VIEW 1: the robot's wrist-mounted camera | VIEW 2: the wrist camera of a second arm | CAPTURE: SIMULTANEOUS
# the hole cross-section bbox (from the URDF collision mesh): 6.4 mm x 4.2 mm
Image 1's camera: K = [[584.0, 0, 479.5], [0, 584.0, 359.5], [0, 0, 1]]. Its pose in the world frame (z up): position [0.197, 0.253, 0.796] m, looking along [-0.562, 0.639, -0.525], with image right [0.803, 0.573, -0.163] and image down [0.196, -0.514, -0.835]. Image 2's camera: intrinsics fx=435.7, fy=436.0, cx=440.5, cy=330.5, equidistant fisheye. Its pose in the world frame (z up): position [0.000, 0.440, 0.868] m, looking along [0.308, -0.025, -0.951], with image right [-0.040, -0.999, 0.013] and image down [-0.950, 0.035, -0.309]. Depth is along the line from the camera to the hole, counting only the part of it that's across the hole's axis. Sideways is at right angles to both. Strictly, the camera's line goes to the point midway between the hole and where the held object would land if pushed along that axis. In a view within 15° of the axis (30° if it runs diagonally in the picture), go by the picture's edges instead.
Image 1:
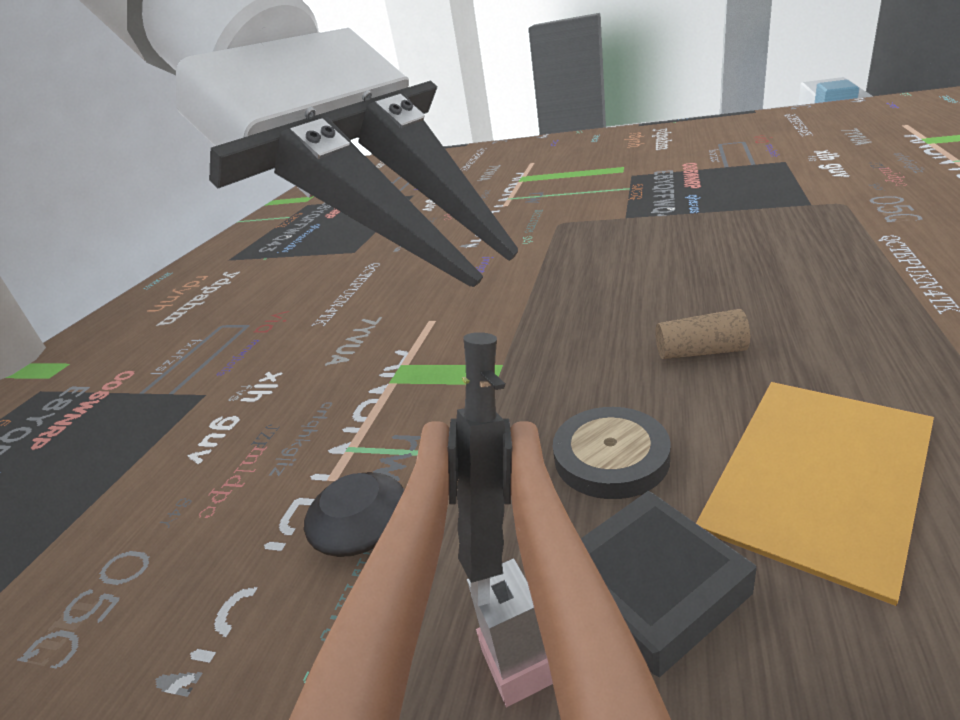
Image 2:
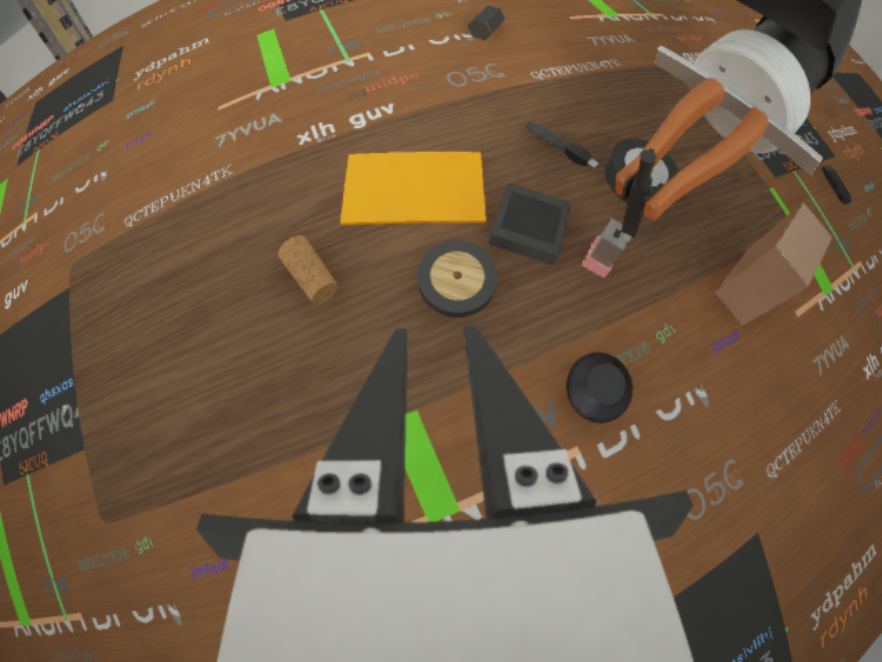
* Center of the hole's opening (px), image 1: [502, 591]
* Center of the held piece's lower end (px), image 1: [480, 597]
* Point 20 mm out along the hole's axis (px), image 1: [491, 542]
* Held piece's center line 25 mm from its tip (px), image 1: [480, 520]
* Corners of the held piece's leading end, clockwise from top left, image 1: [470, 592], [482, 589], [490, 603], [477, 606]
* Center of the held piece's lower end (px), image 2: [627, 237]
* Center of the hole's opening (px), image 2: [617, 233]
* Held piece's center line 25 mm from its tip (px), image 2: [633, 214]
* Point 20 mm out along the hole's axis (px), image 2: [629, 215]
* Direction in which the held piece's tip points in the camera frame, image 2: [0.24, 0.31, 0.92]
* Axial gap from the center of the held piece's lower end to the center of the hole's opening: 1.8 mm
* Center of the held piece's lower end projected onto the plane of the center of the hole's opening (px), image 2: [626, 238]
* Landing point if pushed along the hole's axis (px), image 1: [481, 601]
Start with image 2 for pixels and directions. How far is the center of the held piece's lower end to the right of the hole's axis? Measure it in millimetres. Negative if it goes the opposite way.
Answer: +6.2
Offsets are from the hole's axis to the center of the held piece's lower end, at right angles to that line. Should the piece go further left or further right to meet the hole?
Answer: left
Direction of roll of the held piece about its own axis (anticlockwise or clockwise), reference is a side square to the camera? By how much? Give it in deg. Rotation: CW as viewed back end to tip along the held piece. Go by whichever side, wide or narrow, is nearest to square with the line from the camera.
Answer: Unclear from this view: probably between 38° clockwise and 7° anticlockwise. A closer look or another angle would help.
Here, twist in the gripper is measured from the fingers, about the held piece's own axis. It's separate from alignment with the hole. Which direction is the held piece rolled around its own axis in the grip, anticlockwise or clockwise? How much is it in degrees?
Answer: 21° anticlockwise
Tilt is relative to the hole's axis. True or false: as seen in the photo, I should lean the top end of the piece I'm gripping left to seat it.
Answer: False
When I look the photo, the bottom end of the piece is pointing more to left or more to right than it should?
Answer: right
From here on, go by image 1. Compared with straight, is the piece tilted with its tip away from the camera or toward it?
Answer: It's tilted with its tip toward the camera.
